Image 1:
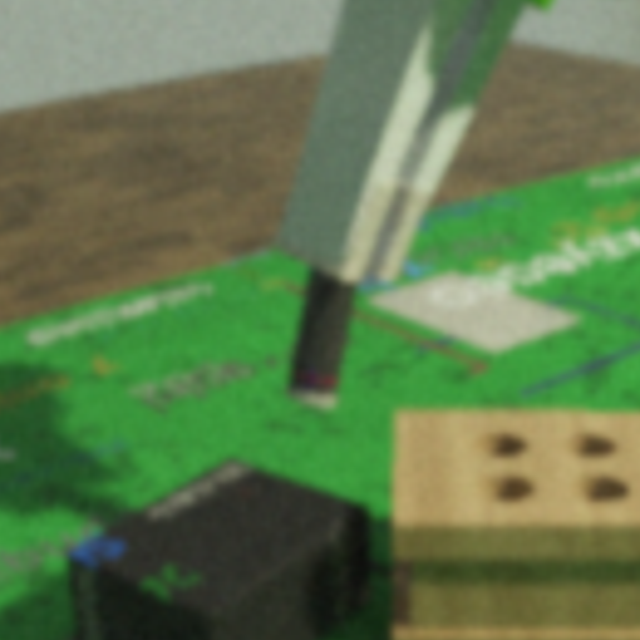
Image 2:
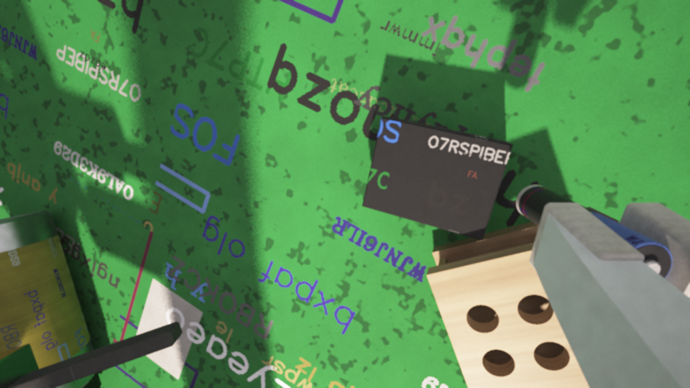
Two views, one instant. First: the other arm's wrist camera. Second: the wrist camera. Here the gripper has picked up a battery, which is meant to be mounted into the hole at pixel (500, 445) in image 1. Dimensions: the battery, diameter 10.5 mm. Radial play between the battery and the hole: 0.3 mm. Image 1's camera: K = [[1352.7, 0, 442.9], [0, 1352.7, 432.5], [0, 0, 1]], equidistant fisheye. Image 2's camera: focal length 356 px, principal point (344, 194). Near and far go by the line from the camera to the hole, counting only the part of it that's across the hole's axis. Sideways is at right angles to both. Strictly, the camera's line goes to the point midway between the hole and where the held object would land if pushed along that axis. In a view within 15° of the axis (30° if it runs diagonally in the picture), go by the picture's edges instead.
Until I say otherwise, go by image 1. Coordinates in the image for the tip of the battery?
(309, 400)
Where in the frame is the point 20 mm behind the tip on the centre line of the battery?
(328, 304)
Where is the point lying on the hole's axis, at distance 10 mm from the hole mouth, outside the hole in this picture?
(502, 399)
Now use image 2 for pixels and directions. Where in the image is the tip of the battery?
(532, 200)
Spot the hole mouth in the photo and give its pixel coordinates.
(535, 309)
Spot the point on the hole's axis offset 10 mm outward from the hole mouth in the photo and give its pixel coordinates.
(540, 325)
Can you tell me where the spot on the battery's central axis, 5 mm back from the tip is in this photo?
(540, 205)
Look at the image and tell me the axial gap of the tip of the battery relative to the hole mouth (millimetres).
5 mm
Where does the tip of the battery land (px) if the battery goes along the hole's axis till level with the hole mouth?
(529, 197)
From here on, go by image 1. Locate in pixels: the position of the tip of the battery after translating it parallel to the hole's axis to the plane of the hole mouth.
(310, 422)
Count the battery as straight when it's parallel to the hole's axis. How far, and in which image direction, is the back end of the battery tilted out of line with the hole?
11.1° to the right
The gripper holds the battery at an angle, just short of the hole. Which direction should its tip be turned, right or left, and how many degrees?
Right, 11.1 degrees
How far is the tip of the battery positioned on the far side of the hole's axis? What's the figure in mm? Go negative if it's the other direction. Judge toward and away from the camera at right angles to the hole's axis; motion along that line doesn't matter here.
10
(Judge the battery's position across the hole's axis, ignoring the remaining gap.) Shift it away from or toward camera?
Toward
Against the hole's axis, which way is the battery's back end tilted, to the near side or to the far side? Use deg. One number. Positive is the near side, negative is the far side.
-15.4
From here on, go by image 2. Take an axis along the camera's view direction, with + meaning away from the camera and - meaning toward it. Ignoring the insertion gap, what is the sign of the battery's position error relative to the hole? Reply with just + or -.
-
